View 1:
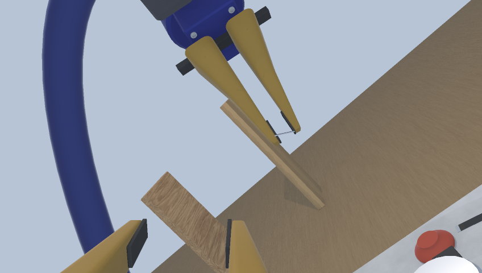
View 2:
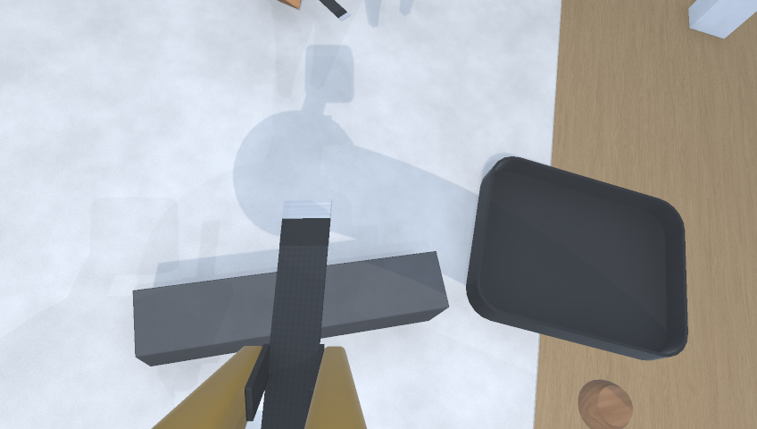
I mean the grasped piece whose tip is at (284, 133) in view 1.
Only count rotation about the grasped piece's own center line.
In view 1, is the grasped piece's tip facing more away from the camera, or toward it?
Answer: Toward
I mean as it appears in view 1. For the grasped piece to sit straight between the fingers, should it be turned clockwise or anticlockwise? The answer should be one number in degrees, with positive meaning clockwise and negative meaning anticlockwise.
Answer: -19.9
